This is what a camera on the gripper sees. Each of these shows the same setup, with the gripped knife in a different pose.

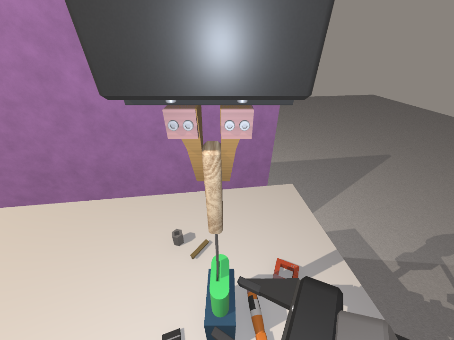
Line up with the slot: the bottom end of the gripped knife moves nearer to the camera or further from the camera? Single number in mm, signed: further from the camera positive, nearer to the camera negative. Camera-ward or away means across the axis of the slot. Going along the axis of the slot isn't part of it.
0.0

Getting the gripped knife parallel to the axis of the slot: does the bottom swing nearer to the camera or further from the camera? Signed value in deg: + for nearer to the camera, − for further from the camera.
0.0
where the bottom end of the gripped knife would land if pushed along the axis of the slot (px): (218, 270)

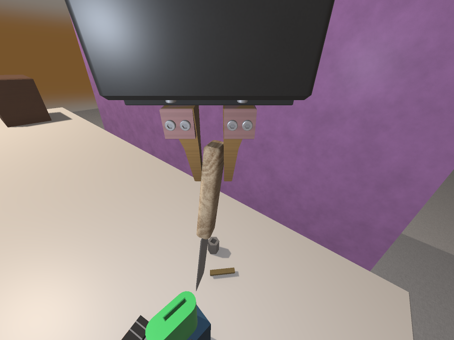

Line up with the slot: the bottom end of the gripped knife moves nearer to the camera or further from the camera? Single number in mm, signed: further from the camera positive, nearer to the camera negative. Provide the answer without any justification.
-16.8

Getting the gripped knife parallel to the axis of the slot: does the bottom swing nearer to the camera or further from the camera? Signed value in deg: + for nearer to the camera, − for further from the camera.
-2.6
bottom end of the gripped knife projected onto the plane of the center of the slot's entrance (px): (200, 282)

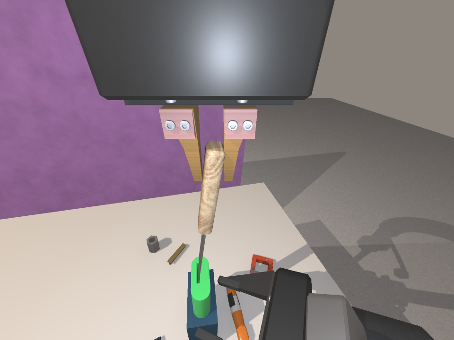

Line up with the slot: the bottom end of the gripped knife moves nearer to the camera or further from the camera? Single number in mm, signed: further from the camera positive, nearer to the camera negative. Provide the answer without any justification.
3.4
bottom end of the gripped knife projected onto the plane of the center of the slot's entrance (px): (199, 275)

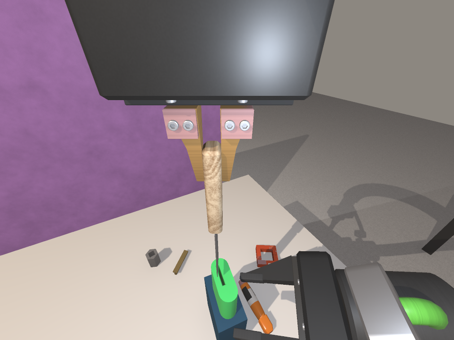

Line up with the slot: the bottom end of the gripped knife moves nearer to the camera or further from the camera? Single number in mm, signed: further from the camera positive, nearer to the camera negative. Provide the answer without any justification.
-3.5

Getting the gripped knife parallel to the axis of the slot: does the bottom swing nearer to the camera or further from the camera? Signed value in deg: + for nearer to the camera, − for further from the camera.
0.0
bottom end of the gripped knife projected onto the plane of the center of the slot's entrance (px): (218, 271)

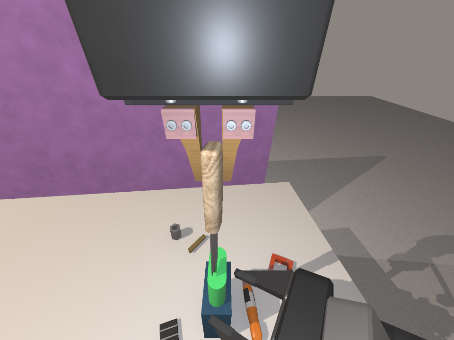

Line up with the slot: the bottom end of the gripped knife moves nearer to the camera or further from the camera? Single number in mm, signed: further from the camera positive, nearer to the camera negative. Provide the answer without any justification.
7.8

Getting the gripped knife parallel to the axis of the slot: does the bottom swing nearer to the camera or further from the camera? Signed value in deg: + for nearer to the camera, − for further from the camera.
0.0
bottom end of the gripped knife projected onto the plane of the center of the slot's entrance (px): (214, 268)

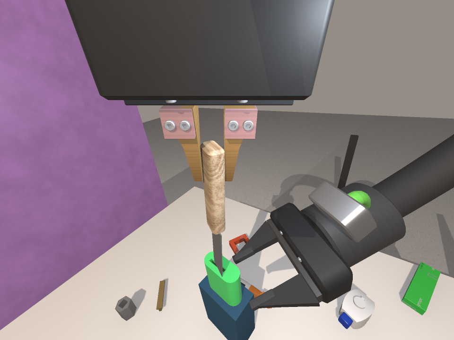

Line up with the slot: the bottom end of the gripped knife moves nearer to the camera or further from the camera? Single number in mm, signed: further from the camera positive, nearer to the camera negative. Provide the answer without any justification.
5.8

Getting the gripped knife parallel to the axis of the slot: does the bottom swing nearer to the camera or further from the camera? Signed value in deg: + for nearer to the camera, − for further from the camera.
6.0
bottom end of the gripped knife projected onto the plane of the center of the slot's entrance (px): (218, 269)

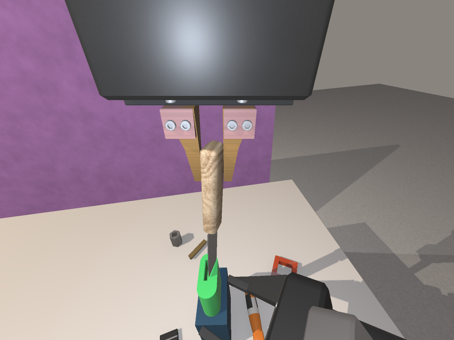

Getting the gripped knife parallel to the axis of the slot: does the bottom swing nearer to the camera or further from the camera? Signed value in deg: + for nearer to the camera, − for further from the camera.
2.0
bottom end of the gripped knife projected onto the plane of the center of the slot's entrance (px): (212, 268)

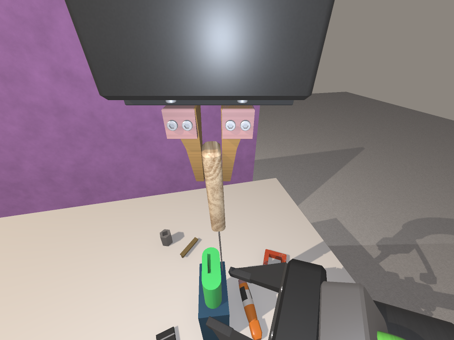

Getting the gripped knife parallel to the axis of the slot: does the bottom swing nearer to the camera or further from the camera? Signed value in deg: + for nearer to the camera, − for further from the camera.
3.1
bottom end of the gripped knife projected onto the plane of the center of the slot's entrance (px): (221, 262)
